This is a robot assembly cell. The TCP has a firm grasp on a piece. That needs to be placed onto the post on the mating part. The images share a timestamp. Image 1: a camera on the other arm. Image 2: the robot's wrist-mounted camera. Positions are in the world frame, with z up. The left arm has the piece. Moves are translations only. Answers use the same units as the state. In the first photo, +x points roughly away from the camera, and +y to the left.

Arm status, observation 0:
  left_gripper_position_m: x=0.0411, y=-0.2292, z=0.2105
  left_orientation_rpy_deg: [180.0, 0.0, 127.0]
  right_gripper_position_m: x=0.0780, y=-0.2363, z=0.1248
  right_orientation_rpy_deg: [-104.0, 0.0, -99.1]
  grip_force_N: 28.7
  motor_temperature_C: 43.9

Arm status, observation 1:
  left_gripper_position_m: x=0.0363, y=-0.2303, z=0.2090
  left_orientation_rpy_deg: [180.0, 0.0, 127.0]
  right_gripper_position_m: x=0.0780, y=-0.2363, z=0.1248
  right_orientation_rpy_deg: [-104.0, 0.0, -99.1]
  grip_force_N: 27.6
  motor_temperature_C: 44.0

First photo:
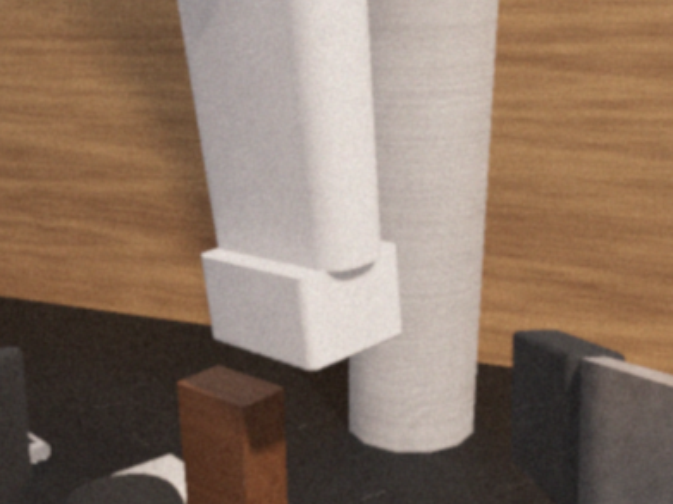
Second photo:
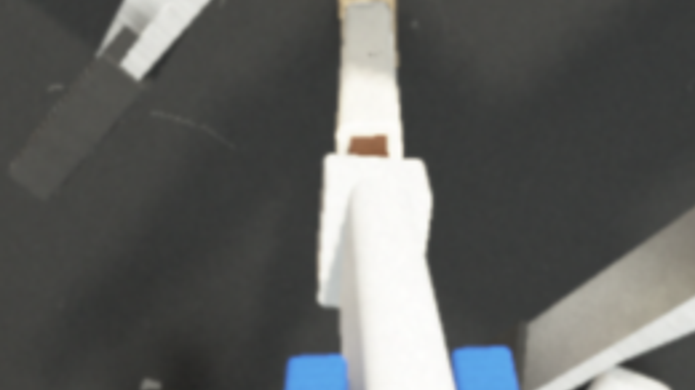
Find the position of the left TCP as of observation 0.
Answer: x=0.0411, y=-0.2292, z=0.2105
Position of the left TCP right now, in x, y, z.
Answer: x=0.0363, y=-0.2303, z=0.2090
